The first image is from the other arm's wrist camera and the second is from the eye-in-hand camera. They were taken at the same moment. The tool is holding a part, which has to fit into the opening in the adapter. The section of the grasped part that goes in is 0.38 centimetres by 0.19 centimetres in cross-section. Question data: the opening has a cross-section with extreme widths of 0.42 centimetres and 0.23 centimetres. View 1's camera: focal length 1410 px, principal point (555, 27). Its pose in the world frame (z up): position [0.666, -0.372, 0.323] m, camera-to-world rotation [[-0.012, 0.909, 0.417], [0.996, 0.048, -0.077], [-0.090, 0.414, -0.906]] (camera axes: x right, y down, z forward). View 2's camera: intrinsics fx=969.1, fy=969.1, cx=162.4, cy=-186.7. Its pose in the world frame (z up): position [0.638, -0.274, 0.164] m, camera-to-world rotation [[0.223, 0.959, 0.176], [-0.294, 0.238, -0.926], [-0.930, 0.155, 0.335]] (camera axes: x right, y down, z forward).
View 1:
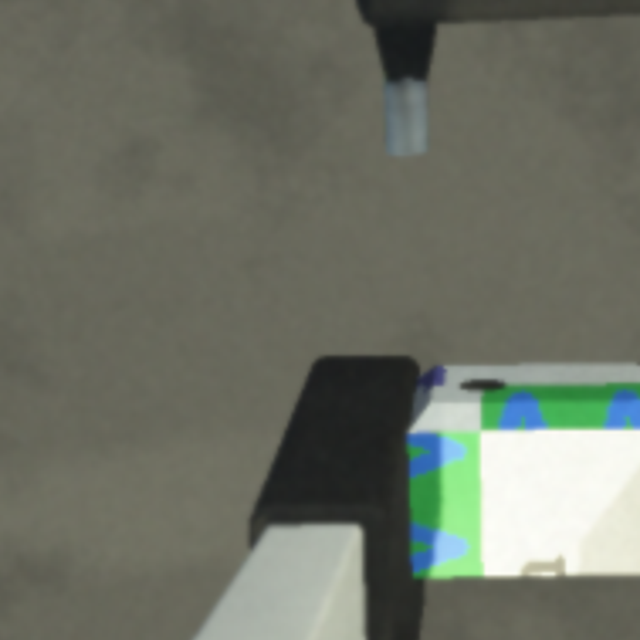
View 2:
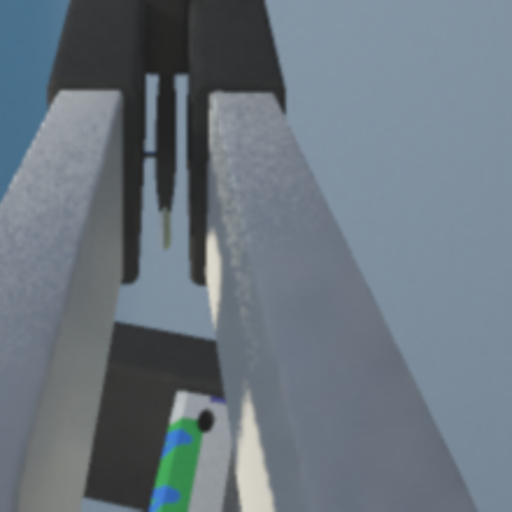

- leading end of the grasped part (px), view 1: (408, 152)
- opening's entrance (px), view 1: (482, 385)
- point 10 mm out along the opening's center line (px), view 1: (480, 282)
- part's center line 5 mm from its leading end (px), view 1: (406, 93)
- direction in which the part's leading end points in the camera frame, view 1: [0.01, 0.98, 0.19]
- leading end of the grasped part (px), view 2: (164, 242)
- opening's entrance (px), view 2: (205, 420)
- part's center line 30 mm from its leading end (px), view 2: (167, 55)
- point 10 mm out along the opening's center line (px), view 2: (207, 362)
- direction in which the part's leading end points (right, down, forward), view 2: [-0.01, 0.98, 0.21]
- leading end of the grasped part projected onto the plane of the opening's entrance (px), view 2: (163, 383)
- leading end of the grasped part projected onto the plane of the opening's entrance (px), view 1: (416, 424)
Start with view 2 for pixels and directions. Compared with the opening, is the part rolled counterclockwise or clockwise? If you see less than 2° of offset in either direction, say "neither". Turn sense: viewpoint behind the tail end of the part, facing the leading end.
counterclockwise
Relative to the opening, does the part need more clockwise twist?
Yes.
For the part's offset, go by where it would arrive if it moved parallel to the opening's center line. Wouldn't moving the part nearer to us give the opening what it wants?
Yes
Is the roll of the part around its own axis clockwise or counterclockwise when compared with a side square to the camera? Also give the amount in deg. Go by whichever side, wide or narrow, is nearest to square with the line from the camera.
0.0°
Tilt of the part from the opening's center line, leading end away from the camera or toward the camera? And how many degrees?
0.0°
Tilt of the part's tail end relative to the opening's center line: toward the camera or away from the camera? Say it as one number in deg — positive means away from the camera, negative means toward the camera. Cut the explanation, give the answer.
0.0
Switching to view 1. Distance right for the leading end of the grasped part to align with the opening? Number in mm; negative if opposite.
6.0
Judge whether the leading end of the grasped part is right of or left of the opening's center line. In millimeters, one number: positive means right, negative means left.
-6.0
